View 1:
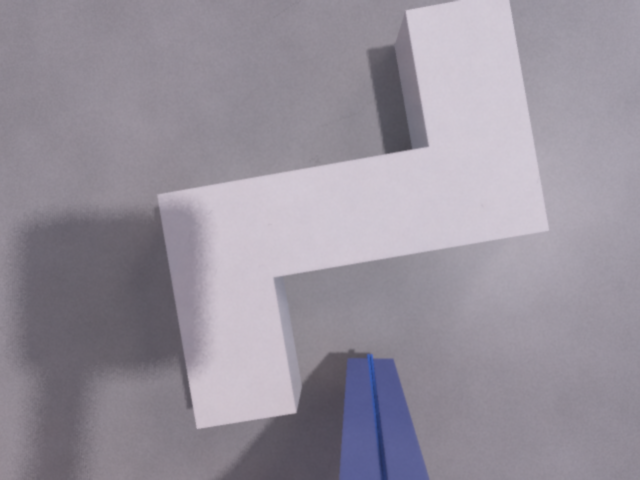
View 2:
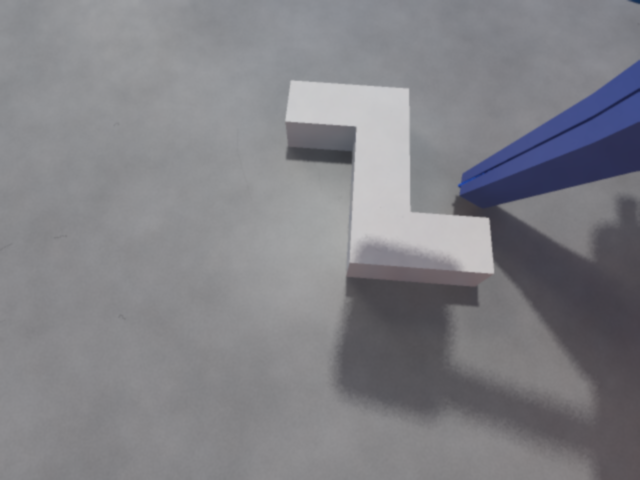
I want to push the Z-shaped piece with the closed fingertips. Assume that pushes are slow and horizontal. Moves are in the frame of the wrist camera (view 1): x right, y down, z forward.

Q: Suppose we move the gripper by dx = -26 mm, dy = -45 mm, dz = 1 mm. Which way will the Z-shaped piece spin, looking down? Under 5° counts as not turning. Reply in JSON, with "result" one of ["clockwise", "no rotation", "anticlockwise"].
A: {"result": "clockwise"}
